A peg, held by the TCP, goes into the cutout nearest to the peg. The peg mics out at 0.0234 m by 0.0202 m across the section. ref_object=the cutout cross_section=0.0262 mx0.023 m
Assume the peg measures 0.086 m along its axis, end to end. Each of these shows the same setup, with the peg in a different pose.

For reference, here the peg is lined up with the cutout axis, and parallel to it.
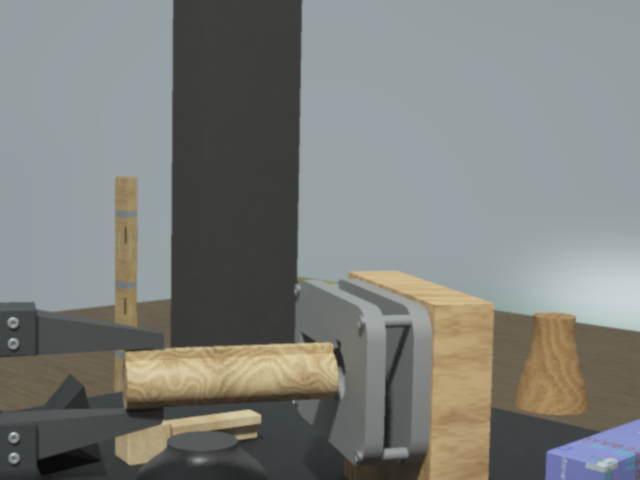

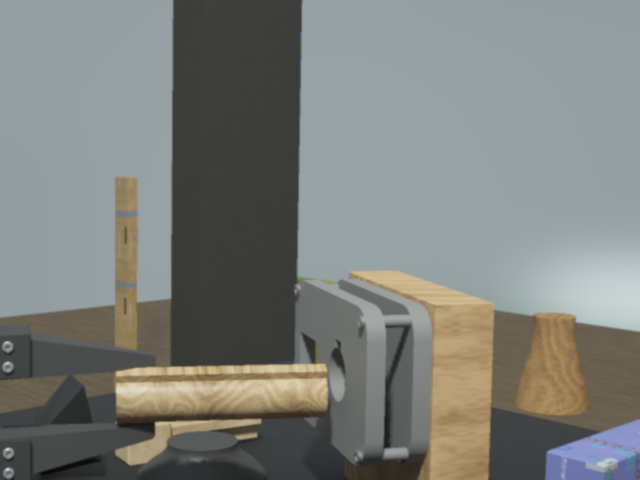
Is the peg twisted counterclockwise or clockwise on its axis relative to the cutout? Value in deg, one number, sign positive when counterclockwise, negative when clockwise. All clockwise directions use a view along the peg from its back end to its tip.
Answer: -23

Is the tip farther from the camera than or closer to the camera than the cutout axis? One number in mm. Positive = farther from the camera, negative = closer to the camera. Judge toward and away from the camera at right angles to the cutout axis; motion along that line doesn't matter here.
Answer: 4
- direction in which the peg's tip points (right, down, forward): [0.98, 0.00, 0.18]

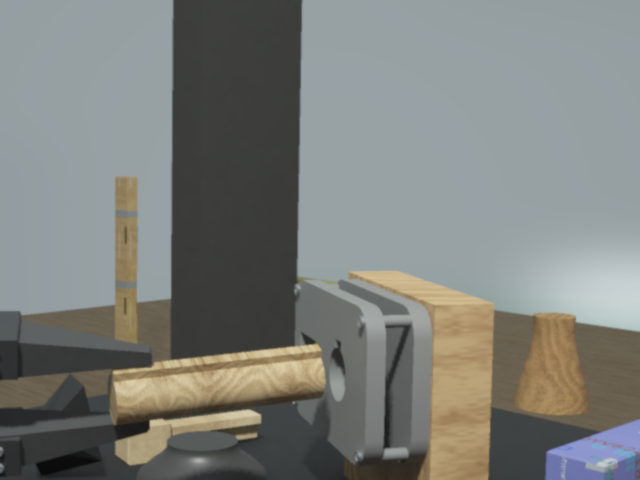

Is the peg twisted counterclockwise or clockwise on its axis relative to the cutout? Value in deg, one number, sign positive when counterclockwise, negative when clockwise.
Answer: -20

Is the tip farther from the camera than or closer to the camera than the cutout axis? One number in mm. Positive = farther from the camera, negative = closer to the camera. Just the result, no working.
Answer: 1
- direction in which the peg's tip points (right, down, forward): [0.93, -0.07, 0.36]

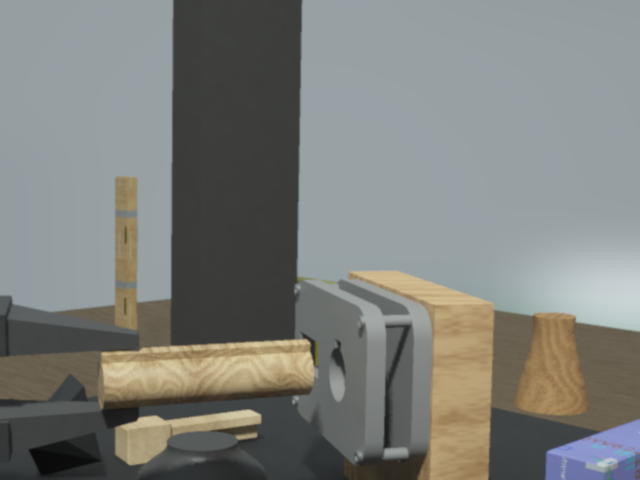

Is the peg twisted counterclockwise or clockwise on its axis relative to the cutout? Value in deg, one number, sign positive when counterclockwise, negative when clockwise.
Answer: -11

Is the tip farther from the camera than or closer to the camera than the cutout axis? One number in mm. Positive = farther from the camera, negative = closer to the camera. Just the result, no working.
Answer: 4
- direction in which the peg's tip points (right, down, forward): [0.94, -0.02, 0.33]

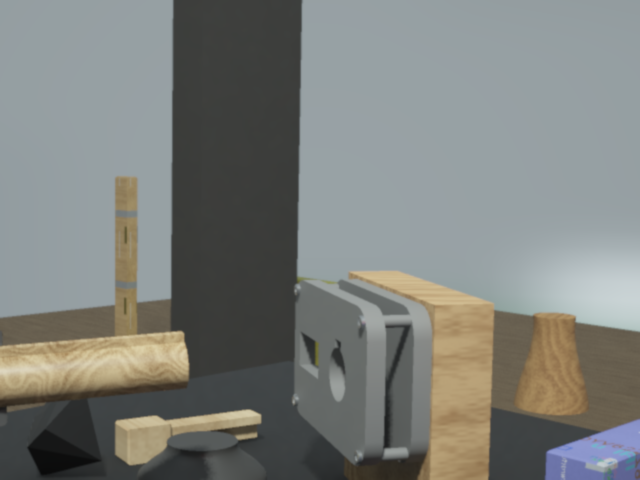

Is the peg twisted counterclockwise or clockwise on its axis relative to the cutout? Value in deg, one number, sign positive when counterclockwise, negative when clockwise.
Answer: 0

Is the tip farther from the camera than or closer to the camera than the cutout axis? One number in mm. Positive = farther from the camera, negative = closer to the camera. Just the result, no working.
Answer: 6
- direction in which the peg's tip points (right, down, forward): [0.95, -0.05, 0.32]
